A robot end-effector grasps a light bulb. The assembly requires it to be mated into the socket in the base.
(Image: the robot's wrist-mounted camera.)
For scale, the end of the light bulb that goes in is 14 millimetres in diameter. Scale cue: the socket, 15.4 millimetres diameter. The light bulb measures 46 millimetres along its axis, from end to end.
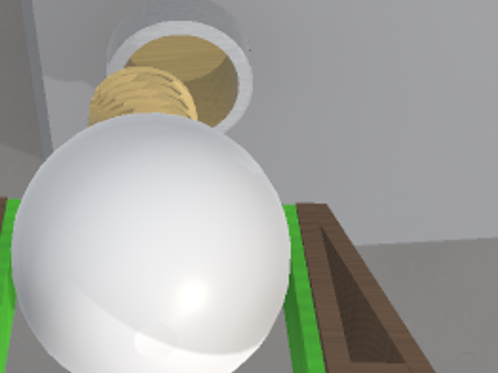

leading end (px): (141, 111)
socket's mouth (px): (179, 86)
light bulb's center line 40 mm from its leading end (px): (153, 302)
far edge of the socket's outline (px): (179, 136)
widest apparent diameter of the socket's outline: 119 px
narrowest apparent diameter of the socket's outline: 101 px
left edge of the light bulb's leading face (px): (89, 112)
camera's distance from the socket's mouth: 16.5 cm
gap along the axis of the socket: 2.6 mm
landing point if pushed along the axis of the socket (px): (142, 100)
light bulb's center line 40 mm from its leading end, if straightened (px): (137, 326)

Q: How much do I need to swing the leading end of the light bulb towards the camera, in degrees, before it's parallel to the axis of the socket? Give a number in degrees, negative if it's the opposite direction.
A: 4

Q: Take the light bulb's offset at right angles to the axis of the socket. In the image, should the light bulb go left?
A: No

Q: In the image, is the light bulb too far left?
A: Yes

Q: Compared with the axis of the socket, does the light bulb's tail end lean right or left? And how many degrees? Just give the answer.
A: right, 2°

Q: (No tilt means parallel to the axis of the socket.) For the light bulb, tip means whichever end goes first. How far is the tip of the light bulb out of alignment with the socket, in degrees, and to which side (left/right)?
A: 2 degrees, left
